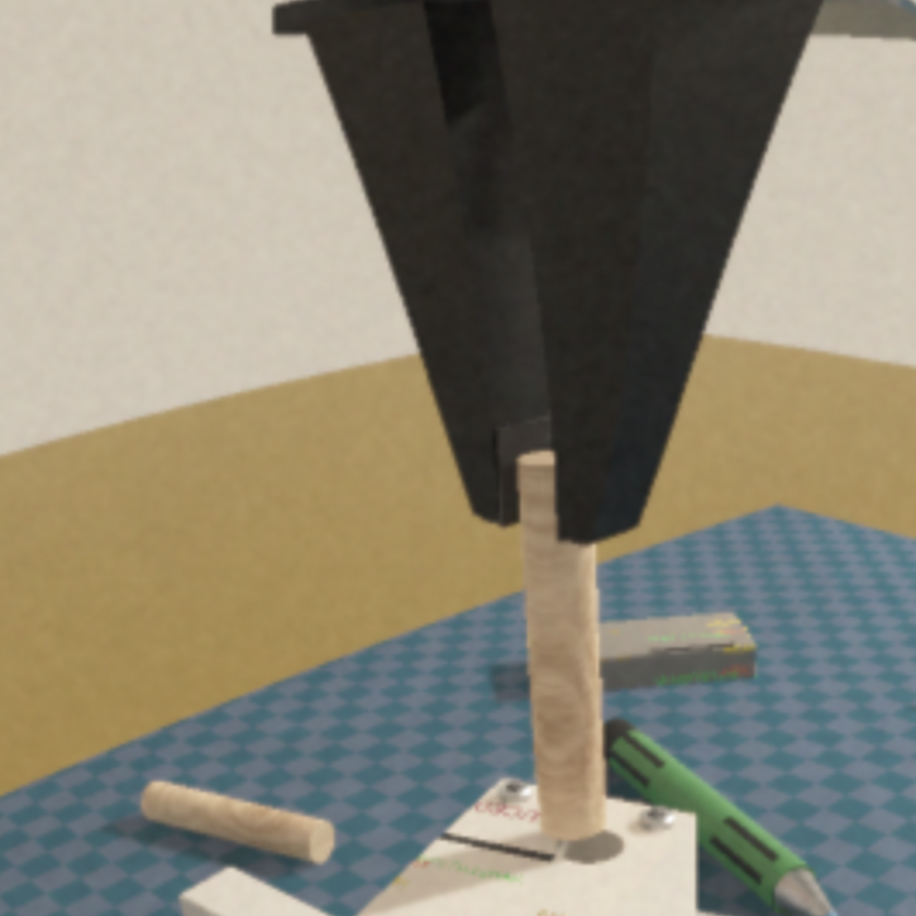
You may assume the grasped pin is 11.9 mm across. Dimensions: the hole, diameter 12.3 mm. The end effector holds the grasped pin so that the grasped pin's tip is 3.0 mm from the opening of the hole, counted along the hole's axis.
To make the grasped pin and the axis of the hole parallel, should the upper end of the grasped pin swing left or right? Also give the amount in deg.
right, 1°
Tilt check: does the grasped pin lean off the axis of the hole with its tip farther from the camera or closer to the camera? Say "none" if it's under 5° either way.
none
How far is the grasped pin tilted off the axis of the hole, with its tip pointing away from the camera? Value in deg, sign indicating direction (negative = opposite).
-2
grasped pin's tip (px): (573, 824)
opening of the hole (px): (590, 845)
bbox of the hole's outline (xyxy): [555, 828, 624, 863]
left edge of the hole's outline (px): (555, 847)
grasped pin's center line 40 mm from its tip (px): (561, 608)
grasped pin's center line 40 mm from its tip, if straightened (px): (564, 611)
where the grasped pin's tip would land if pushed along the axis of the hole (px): (573, 838)
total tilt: 2°
